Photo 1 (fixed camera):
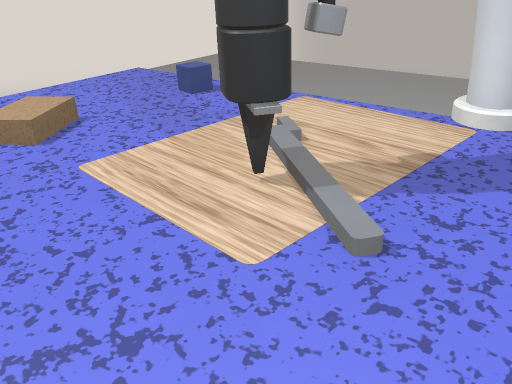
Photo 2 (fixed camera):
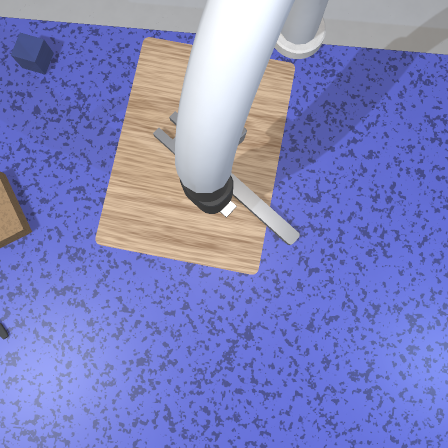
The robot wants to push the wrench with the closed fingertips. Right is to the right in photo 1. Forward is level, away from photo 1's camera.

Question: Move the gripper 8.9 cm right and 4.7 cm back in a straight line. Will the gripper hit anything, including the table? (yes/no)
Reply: yes
